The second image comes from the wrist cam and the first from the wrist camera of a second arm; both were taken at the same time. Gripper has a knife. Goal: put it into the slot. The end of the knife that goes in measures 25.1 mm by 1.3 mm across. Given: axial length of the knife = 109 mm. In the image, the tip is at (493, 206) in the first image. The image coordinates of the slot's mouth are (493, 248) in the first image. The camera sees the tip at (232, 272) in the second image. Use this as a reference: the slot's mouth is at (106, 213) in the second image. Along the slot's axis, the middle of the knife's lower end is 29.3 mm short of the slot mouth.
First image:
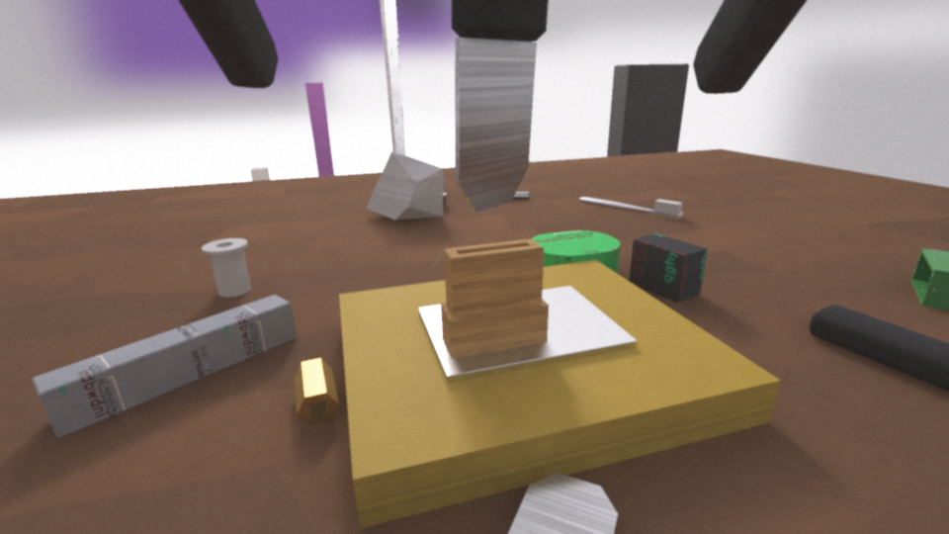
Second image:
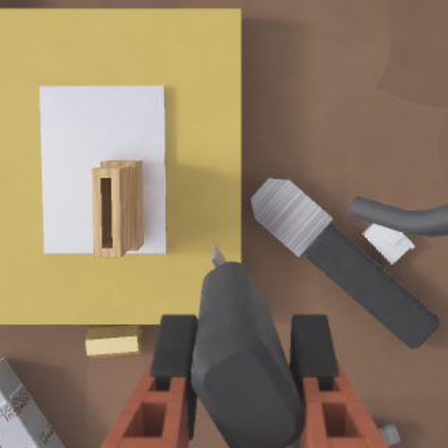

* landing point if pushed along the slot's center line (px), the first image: (493, 314)
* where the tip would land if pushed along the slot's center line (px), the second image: (233, 255)
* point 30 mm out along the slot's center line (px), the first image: (493, 166)
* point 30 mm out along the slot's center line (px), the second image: (86, 223)
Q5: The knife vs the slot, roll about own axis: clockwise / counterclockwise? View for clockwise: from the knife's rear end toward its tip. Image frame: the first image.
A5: counterclockwise
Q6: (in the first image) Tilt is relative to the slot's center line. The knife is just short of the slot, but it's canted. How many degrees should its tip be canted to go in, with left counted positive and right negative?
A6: -2°
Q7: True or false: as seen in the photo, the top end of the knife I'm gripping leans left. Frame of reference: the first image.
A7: False
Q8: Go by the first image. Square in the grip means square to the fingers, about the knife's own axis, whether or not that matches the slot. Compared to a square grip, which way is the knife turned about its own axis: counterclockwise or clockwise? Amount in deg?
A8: 30° counterclockwise
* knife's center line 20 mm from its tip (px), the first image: (496, 121)
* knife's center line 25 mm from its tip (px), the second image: (234, 287)
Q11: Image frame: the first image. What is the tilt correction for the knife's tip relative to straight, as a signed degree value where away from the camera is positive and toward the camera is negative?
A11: -2°
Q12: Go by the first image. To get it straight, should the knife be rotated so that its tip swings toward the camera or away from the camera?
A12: Toward the camera
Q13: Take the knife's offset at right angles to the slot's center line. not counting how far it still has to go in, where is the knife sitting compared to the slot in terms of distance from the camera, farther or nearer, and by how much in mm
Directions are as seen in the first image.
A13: nearer, 52.9 mm
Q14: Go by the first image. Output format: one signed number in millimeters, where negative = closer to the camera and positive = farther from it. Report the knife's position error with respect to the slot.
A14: -52.9
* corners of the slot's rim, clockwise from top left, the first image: (455, 250), (526, 242), (531, 245), (458, 254)
